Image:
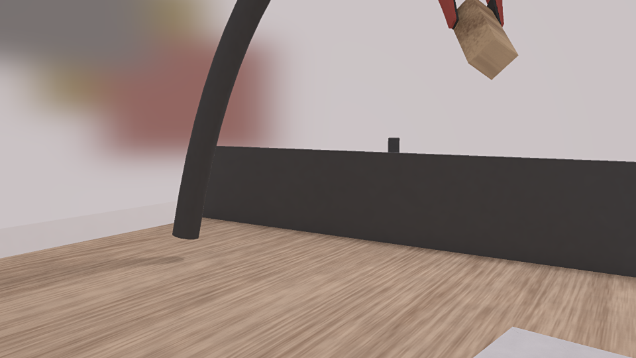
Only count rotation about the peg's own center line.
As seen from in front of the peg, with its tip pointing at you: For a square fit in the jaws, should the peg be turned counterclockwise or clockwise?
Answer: Counterclockwise
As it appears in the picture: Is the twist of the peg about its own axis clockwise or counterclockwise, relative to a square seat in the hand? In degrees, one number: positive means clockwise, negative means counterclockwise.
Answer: +28
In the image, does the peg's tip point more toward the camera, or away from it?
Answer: Toward
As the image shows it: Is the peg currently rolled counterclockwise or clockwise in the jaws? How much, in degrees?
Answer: Clockwise, 28 degrees
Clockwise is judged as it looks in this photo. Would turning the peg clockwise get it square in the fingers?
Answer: No
